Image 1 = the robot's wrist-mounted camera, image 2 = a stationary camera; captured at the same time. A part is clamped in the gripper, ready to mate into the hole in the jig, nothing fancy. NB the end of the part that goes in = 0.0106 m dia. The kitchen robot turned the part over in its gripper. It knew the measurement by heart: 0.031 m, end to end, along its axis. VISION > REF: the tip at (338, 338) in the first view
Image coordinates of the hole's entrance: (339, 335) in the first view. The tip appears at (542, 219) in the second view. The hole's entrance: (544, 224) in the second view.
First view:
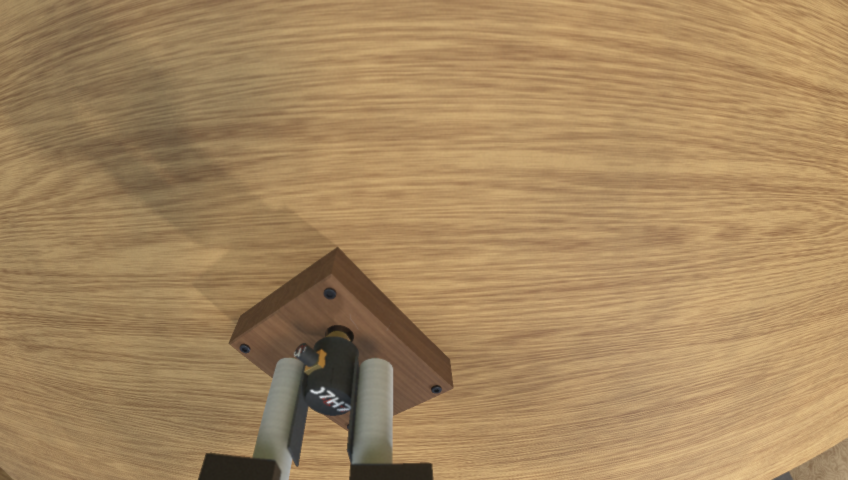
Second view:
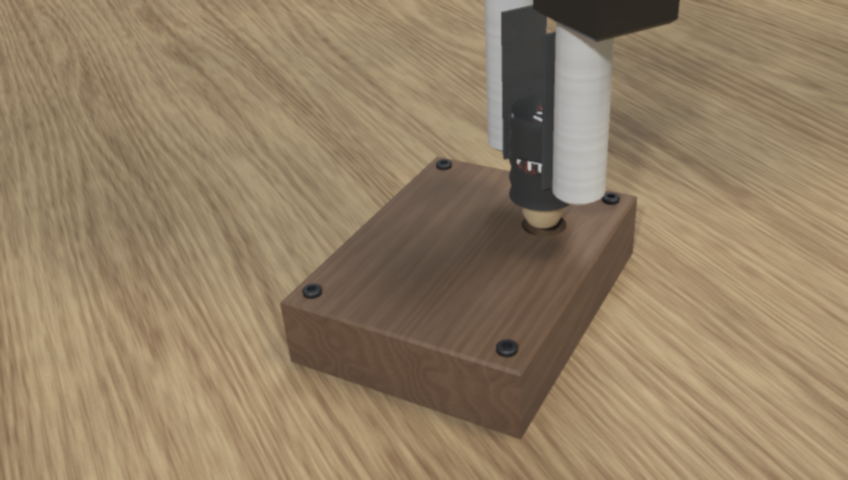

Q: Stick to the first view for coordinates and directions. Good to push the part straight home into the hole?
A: Yes. It's lined up and straight, so guide it straight in.
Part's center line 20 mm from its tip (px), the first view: (332, 377)
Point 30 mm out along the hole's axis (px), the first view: (330, 397)
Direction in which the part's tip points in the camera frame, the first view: [-0.05, -0.51, 0.86]
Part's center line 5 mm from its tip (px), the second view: (543, 202)
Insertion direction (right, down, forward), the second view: [0.06, 0.84, 0.54]
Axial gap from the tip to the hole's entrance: 1 mm
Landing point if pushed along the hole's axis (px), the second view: (542, 223)
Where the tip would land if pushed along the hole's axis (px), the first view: (338, 336)

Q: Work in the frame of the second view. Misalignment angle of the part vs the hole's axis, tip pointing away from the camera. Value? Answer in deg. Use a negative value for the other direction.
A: 0
